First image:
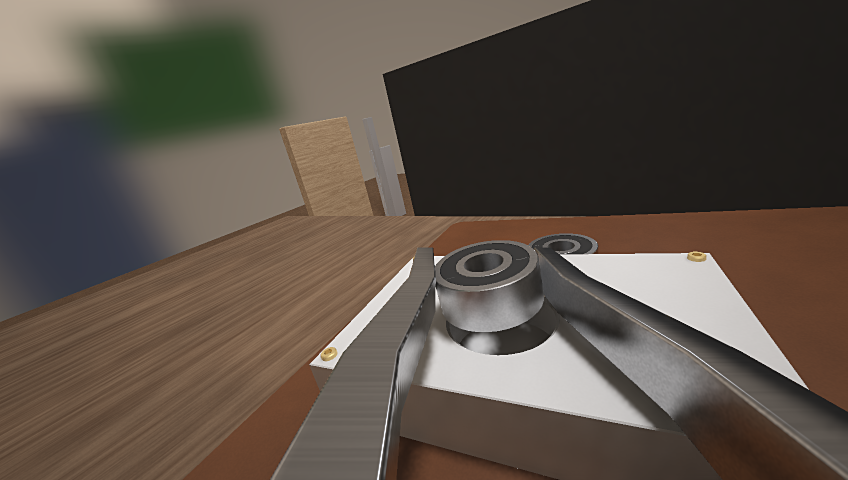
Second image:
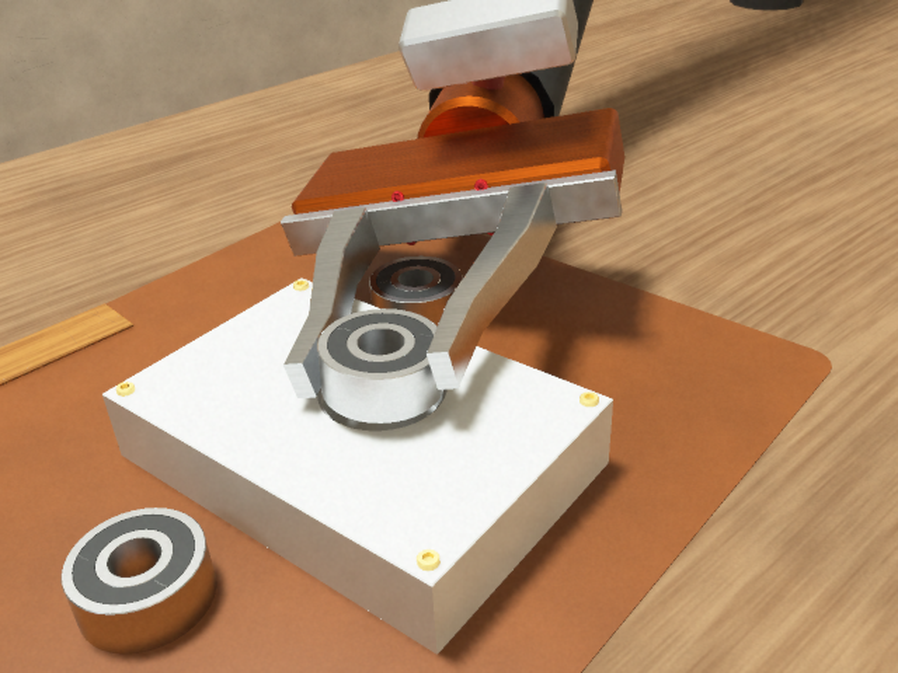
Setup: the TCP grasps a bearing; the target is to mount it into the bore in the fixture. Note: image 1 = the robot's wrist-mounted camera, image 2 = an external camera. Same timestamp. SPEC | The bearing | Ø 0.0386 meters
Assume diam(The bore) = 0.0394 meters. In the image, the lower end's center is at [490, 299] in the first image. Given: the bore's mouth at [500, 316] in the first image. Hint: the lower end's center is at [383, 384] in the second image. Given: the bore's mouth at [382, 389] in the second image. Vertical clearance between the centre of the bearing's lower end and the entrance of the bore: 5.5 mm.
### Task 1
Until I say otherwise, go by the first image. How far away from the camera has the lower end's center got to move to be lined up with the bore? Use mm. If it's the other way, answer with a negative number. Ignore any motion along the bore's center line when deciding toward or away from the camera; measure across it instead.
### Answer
-4.0

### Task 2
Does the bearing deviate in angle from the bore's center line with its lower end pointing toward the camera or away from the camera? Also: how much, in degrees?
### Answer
0.8 deg away

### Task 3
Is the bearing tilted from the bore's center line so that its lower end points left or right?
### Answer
Right

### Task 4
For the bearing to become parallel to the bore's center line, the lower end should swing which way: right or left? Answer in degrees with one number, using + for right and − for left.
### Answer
-2.2

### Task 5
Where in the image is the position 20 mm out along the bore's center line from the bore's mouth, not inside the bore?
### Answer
[493, 269]

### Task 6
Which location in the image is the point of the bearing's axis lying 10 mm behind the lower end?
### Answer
[486, 276]

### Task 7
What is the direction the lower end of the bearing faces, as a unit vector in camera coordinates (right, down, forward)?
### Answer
[0.24, 0.91, 0.35]

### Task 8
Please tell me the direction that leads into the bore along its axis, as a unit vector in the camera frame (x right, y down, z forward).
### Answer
[0.20, 0.92, 0.34]

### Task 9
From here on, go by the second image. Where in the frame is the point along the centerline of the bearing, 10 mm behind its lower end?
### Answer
[381, 358]

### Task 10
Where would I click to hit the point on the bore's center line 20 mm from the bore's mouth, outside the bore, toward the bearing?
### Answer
[377, 338]

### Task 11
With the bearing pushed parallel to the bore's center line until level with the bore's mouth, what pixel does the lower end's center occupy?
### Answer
[384, 398]

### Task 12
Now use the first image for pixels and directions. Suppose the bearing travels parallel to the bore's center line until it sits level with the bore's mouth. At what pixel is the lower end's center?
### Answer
[492, 311]
